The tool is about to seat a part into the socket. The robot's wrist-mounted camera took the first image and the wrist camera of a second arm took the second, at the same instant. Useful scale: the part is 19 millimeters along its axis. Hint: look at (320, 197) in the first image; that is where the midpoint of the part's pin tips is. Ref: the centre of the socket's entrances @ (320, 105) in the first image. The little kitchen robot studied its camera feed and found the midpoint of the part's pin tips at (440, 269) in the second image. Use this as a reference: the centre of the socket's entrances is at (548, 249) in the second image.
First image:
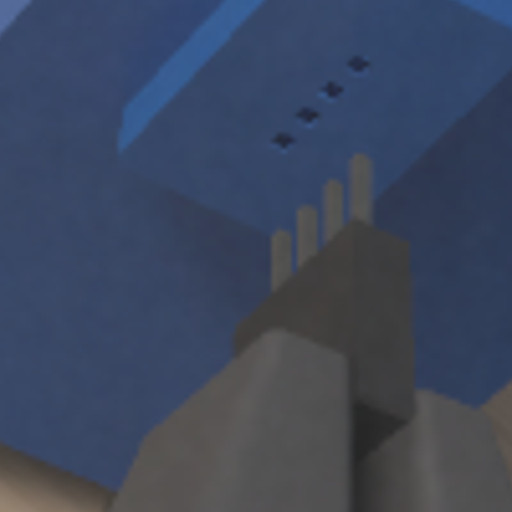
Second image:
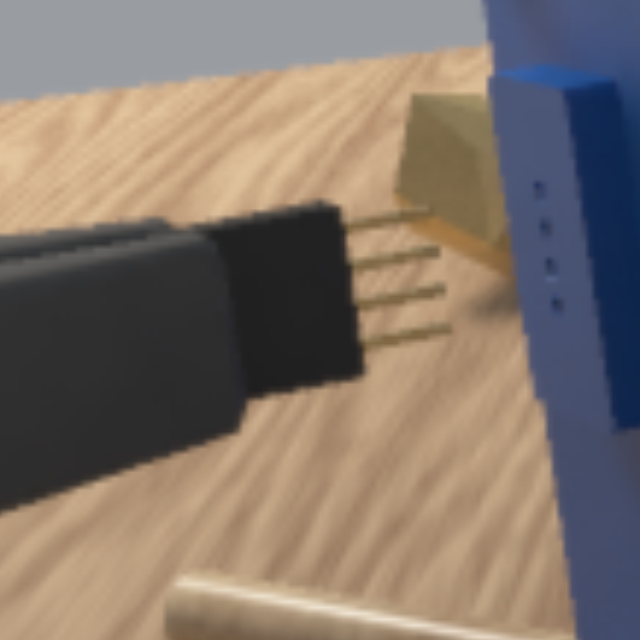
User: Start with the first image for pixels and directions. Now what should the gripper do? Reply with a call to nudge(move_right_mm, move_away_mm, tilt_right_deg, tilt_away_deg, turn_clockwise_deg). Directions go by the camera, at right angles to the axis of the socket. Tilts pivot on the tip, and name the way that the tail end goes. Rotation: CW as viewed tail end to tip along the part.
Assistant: nudge(0.0, 0.0, 0, 0, 0)
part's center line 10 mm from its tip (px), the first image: (320, 332)
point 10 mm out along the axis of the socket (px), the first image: (320, 229)
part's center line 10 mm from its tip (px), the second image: (294, 297)
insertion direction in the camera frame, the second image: [0.96, -0.14, 0.24]
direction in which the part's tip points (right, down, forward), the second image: [0.96, -0.14, 0.24]
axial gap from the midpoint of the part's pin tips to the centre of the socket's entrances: 8 mm
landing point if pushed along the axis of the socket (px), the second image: (548, 248)
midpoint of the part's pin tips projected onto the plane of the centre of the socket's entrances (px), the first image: (320, 105)
